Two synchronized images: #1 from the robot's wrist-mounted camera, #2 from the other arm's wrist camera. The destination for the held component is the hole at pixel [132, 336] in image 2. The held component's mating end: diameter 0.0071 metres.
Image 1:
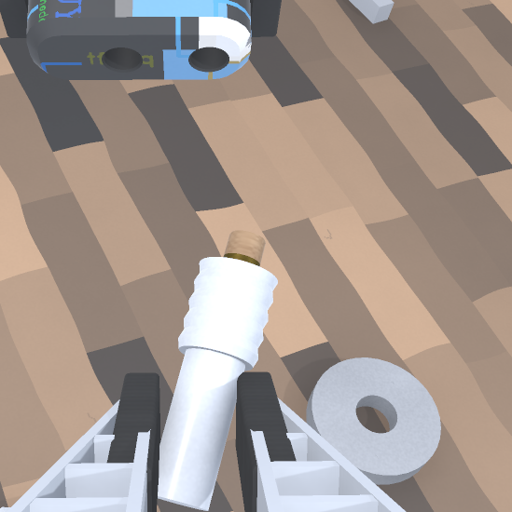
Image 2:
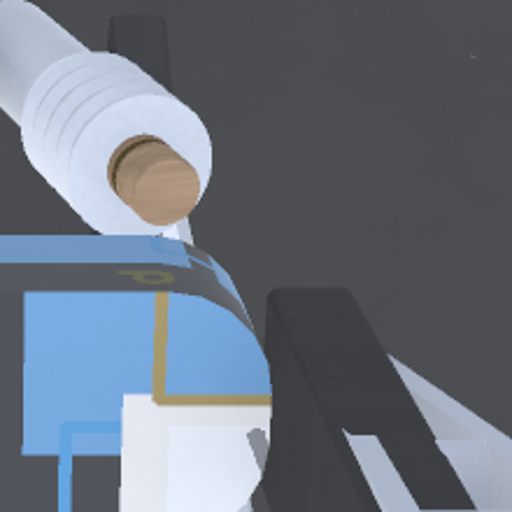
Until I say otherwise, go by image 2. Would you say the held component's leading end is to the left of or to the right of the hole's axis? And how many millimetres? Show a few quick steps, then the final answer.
Leading end at (167, 192), hole at (132, 336)
Gap along the axis ≈ 39.7 mm
Pushed straight in, it lands at (219, 331)
Its miss has a component of 84.6 px right
Scale that way ≈ 12.66 px/mm
Offset = 84.6 / 12.66 = 6.7 mm
So: 6.7 mm right
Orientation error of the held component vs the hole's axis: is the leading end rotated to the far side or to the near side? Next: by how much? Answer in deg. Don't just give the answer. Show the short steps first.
Leading end at (167, 192)
50 mm back along its center line: (12, 49)
If it were straight, that would be at (123, 76)
The difference has a component of 63.2 px to the near side
At about 8.26 px/mm, that's 63.2 / 8.26 = 7.7 mm
Its rear end leans asin(7.7 / 50) = 9° that way, so its leading end points to the far side
So: 9 degrees to the far side
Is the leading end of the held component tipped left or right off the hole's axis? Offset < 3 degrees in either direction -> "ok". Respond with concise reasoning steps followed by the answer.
Leading end at (167, 192)
50 mm back along its center line: (12, 49)
If it were straight, that would be at (123, 76)
The difference has a component of 97.3 px left
At about 8.49 px/mm, that's 97.3 / 8.49 = 11.5 mm
Its rear end leans asin(11.5 / 50) = 13° that way, so its leading end points right
So: right
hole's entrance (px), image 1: (208, 59)
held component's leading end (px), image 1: (247, 237)
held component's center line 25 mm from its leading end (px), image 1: (214, 361)
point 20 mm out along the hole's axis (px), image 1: (210, 146)
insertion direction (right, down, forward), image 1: [-0.01, -0.95, 0.31]
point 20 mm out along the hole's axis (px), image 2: (112, 259)
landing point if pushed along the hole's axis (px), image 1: (242, 60)
